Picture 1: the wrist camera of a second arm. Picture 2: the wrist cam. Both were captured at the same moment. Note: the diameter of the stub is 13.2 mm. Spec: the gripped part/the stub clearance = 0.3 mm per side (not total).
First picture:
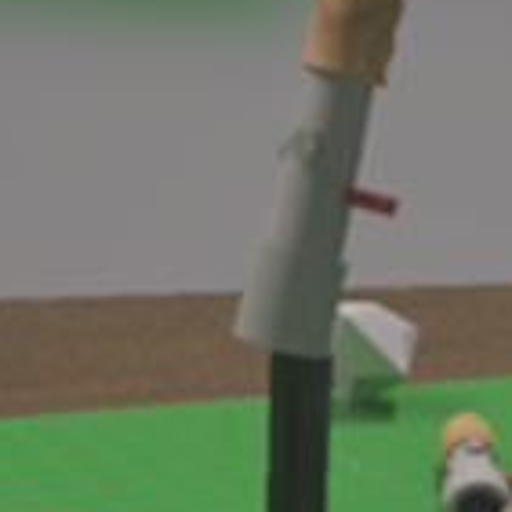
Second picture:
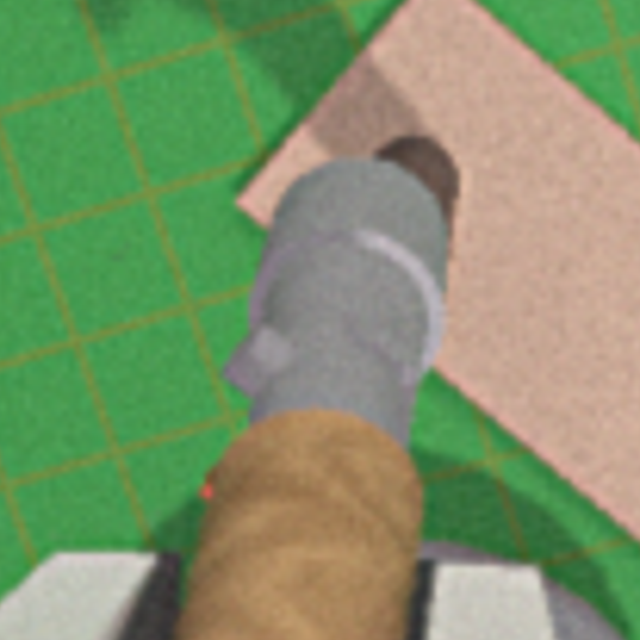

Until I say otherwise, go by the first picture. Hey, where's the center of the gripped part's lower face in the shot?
(280, 345)
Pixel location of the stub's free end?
(302, 353)
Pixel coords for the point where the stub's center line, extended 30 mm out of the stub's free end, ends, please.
(307, 205)
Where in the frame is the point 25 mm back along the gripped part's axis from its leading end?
(309, 223)
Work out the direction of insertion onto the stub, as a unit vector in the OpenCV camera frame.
[-0.06, 0.97, 0.22]
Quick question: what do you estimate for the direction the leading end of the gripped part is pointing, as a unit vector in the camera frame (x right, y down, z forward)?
[-0.25, 0.96, 0.15]
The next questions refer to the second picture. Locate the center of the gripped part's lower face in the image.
(358, 240)
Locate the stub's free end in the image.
(383, 281)
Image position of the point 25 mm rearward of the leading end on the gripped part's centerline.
(342, 343)
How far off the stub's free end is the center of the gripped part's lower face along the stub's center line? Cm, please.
0.22 cm
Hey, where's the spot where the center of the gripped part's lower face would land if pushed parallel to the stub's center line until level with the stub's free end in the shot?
(359, 235)
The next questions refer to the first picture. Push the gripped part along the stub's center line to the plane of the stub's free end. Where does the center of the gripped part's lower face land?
(280, 356)
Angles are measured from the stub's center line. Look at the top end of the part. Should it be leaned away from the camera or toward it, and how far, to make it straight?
Toward the camera, 3 degrees
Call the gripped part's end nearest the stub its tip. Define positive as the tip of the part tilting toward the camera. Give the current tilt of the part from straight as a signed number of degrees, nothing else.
3
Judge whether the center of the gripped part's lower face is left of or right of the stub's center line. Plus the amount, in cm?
0.44 cm left
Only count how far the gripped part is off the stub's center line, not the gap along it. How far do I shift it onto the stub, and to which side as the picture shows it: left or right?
4.4 mm to the right
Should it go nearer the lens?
No
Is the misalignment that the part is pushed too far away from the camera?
No
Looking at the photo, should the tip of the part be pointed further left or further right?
It should be pointed further right.
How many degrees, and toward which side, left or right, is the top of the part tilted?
11 degrees, right
